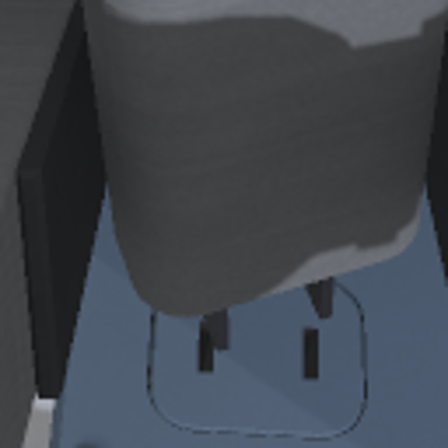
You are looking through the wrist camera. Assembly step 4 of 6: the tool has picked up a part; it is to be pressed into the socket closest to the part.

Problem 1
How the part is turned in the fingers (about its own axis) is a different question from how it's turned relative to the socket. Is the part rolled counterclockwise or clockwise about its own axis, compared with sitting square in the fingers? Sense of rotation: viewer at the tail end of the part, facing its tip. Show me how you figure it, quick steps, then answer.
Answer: Across its tip, its midline runs from [208, 332] to [322, 297]
Square in the fingers, that would run from [205, 314] to [326, 314]
So it's rolled about 20° counterclockwise
=> counterclockwise
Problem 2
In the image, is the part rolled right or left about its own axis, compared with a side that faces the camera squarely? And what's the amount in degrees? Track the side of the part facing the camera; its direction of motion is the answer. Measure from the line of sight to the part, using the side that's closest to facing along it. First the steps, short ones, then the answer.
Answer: Across its tip, its midline runs from [208, 332] to [322, 297]
Square to the camera, that would run from [205, 314] to [326, 314]
So it's rolled about 20° right
=> 20 degrees right
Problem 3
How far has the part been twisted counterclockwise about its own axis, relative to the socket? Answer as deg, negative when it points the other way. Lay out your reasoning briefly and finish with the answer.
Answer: Across its tip, its midline runs from [208, 332] to [322, 297]
Matched to the socket, that would run from [205, 314] to [326, 314]
So it's rolled about 20° counterclockwise
=> +20
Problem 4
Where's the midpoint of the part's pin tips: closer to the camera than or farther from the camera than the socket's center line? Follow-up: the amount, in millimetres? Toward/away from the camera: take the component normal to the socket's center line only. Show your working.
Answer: Tip at [265, 314], socket at [258, 349]
Gap along the axis ≈ 6.2 mm
Pushed straight in, it lands at [258, 336]
Its miss has a component of 12.6 px farther from the camera
Scale that way ≈ 7.61 px/mm
Offset = 12.6 / 7.61 = 1.7 mm
=> 1.7 mm farther
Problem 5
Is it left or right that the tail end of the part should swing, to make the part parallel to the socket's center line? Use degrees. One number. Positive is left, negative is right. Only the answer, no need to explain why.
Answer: -10
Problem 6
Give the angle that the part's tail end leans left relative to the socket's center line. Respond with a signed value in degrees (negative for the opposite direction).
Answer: +10
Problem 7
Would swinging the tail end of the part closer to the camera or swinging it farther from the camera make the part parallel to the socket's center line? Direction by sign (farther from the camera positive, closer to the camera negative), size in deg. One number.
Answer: -6
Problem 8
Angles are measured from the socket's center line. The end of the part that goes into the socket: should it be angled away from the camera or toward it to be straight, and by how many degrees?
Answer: Away from the camera, 6°
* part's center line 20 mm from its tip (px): [265, 209]
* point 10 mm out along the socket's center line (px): [270, 314]
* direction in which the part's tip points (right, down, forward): [0.00, 0.70, 0.72]
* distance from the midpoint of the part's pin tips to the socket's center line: 1.7 mm
